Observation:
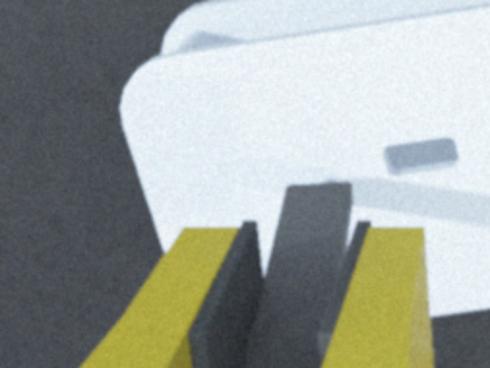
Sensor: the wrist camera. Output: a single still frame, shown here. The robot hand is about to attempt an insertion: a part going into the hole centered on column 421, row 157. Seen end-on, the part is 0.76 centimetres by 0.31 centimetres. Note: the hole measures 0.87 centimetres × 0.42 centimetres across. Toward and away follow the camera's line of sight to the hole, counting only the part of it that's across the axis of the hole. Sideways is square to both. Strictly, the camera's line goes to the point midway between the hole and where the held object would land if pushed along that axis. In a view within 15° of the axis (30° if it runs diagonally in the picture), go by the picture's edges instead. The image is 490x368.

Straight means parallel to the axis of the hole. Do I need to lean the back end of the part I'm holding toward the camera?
No.
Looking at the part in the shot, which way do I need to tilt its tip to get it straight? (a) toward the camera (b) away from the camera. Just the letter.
a
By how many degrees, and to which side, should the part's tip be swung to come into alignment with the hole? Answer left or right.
5 degrees, right
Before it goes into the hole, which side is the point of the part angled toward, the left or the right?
It's angled toward the left.
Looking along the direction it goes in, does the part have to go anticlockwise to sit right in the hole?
Yes
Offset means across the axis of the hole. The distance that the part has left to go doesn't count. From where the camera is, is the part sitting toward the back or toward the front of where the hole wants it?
back
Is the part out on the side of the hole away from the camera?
Yes
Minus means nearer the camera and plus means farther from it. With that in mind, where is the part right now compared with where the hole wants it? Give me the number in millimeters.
+7.3 mm
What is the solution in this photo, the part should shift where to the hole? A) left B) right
B
